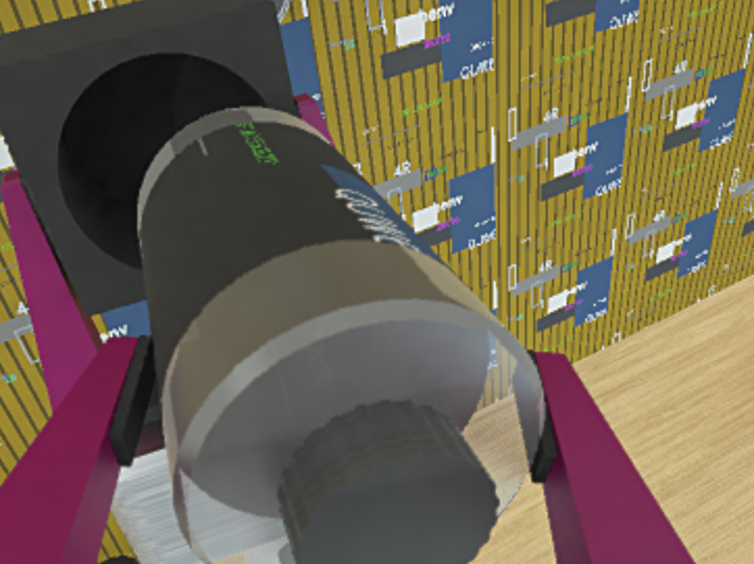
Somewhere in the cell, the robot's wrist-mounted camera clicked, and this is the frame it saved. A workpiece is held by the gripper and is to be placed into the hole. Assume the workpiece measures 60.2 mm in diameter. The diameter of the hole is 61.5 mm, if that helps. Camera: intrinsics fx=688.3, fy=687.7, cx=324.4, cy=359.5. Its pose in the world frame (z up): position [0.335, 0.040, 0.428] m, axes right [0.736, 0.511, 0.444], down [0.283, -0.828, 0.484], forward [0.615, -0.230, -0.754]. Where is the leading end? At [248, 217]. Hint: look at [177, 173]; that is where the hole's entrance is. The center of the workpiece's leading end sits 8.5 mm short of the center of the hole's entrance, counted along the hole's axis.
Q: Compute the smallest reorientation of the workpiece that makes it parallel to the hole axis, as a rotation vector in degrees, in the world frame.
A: [0, 1, 0]
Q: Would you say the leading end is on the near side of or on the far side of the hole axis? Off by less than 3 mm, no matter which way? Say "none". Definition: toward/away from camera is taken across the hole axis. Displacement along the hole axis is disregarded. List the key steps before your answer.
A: Leading end at [248, 217], hole at [177, 173]
Gap along the axis ≈ 8.5 mm
Pushed straight in, it lands at [242, 205]
Its miss has a component of 54.3 px to the far side
Scale that way ≈ 3.46 px/mm
Offset = 54.3 / 3.46 = 15.7 mm
Answer: Far side
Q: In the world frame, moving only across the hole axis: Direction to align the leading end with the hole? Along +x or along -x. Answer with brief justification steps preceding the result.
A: Move right ≈ -13.3 mm, along [0.60, 0.78, 0.18]
Move to the far side ≈ -15.7 mm, along [0.79, -0.61, 0.03]
x: -13.3 × 0.6 + -15.7 × 0.79 = -20.4 mm
Answer: -x
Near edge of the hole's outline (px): [126, 60]
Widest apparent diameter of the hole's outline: 230 px
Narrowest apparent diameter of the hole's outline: 220 px
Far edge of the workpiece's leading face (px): [280, 297]
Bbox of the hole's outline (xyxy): [57, 53, 286, 274]
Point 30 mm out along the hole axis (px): [191, 214]
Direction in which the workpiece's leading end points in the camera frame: [-0.27, -0.54, 0.80]
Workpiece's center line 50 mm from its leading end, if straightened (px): [291, 302]
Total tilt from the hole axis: 1°
